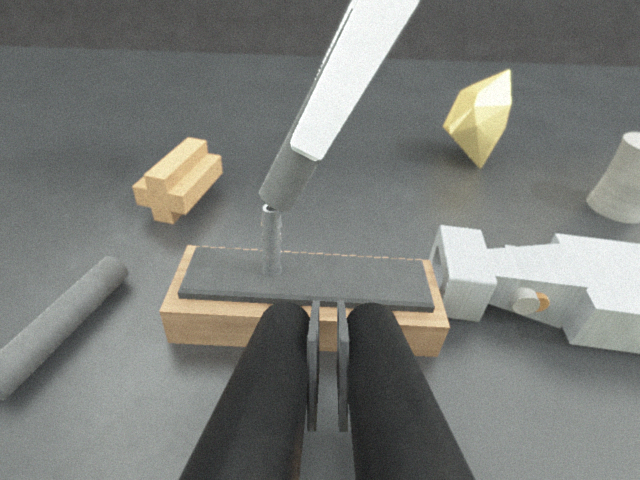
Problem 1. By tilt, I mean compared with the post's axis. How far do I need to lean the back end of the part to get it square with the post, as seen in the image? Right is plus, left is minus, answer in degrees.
-24°
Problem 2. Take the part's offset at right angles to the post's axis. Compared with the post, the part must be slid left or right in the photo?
Left
